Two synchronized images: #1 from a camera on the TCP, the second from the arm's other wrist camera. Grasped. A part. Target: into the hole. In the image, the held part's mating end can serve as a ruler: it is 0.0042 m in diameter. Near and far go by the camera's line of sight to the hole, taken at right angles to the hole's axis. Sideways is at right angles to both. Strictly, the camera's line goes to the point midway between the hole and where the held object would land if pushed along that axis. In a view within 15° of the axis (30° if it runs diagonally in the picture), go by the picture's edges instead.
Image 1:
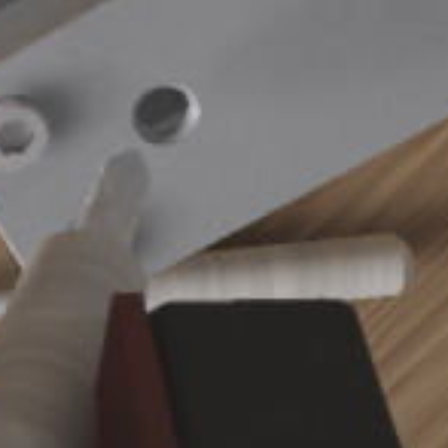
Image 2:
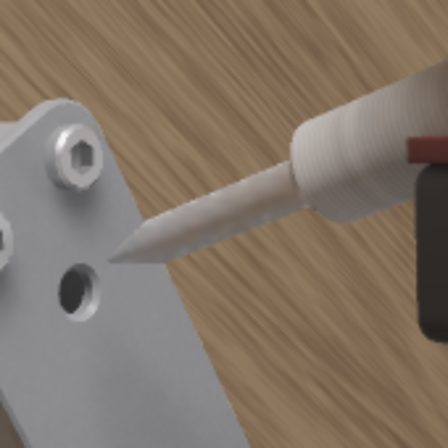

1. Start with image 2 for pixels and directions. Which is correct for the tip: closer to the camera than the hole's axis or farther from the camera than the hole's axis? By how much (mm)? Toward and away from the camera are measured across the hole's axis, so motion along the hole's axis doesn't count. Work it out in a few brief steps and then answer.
Image 2: tip at (109, 260), hole at (79, 292)
Image 1: tip at (135, 151), hole at (165, 114)
Let g be the gap along the axis, d the offset away from image 2's camera, and s the offset downward in image 2
s ≈ -3.2 mm
In image 2 it looks 2.5 mm out along the axis: 0.7 g + 0.71 d + 0.01 s = 2.5
In image 1 it looks 1.5 mm out along the axis: 0.44 g - 0.71 d + 0.56 s = 1.5
Solving: g = 5.1 mm, d = -1.5 mm
=> Closer, 1.5 mm
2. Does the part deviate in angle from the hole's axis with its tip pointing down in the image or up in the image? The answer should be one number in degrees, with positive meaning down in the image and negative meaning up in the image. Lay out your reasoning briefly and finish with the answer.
Tip at (109, 260)
30 mm back along its center line: (377, 152)
If it were straight, that would be at (393, 278)
The difference has a component of 125.3 px up in the image
At about 12.96 px/mm, that's 125.3 / 12.96 = 9.7 mm
Its rear end leans asin(9.7 / 30) = 19° that way, so its tip points down in the image
=> 19
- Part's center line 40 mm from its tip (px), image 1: (46, 387)
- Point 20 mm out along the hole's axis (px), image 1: (221, 219)
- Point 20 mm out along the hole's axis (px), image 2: (247, 307)
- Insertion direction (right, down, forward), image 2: [-0.59, 0.00, 0.81]
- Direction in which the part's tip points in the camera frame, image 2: [-0.56, 0.32, 0.76]
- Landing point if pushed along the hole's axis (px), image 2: (71, 257)
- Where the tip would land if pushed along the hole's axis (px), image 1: (124, 126)
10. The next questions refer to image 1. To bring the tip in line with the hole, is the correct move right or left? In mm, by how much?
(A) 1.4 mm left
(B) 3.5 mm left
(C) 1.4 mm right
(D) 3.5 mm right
D
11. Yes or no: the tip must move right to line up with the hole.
Yes
